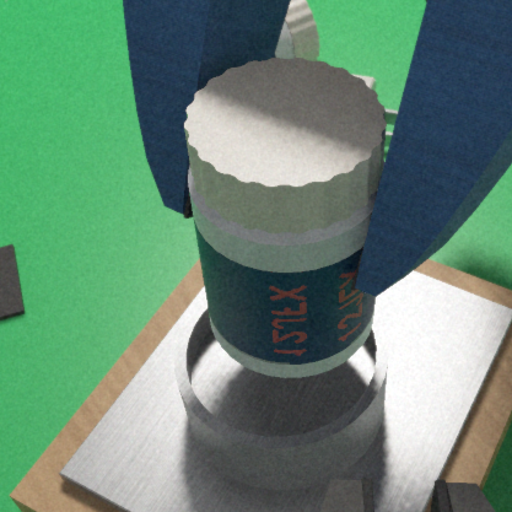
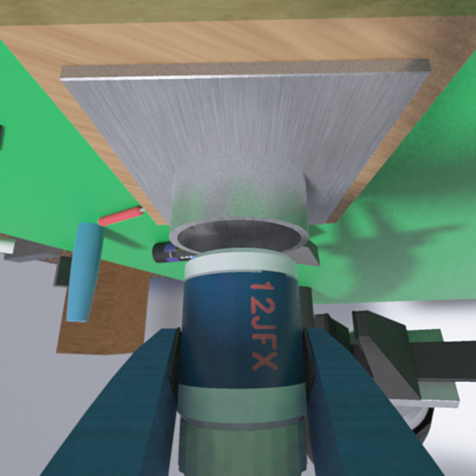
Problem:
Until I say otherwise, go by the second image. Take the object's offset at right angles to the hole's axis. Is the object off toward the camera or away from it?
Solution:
toward
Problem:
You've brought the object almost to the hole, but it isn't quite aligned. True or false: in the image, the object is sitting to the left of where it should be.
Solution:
False
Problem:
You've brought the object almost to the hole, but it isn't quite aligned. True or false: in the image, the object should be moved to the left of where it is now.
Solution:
True
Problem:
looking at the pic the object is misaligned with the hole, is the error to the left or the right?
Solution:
to the right
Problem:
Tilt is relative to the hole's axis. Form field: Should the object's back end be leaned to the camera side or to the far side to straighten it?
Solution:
The back end should be leaned 2° to the far side.
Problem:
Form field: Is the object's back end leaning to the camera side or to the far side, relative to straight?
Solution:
The back end leans 2° to the camera side.
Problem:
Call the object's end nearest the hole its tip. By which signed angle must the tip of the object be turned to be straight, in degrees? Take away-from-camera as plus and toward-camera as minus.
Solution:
-2°
